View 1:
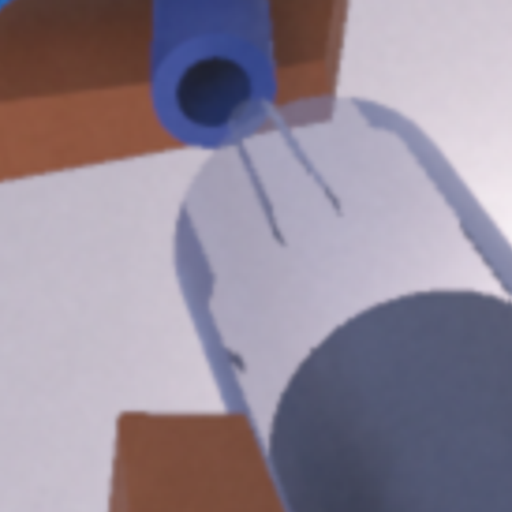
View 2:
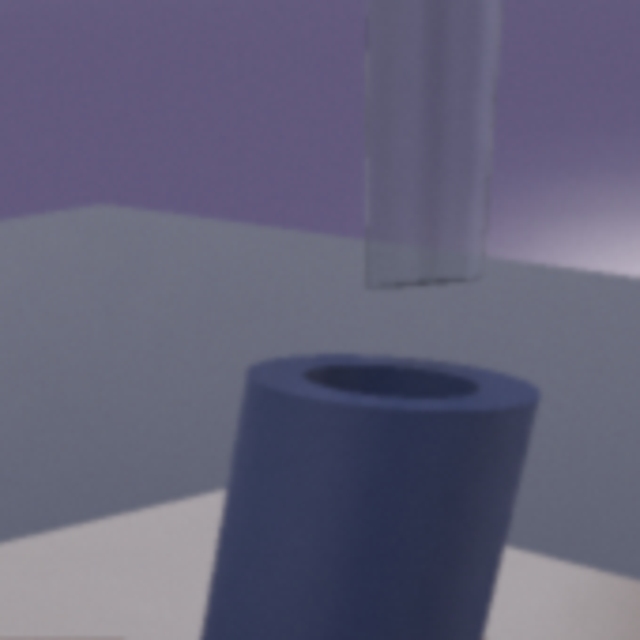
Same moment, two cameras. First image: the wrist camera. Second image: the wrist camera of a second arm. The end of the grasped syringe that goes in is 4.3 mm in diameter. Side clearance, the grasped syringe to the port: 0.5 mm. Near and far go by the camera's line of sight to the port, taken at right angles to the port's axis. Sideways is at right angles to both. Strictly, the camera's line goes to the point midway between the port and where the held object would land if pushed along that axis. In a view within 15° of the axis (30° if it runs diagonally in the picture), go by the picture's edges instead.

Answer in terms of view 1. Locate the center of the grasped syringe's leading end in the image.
(253, 122)
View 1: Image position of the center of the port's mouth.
(213, 92)
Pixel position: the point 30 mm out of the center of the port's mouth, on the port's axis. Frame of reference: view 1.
(223, 315)
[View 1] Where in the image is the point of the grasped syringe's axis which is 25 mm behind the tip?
(328, 259)
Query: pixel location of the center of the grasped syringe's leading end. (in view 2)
(423, 283)
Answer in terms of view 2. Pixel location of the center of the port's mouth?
(390, 381)
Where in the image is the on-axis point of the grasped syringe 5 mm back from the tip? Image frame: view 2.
(429, 116)
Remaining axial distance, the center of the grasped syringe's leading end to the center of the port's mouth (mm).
3 mm
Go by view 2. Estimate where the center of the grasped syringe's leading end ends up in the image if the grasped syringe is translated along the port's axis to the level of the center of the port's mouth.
(406, 365)
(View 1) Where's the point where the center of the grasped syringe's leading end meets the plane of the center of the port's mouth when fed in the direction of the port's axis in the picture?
(252, 106)
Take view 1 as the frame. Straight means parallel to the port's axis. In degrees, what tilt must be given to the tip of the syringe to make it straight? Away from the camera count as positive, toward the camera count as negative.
-6.5°
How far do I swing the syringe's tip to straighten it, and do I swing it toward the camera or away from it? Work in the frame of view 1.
6.5°, toward the camera
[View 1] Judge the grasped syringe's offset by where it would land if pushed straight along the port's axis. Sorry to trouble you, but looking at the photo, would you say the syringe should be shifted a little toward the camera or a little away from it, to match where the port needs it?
toward
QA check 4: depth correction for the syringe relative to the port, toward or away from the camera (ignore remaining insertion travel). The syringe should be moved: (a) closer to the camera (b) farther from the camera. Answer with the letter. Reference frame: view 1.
a
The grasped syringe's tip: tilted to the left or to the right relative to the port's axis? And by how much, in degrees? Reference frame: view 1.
8.5 degrees left
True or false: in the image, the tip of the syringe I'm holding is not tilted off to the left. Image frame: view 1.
False
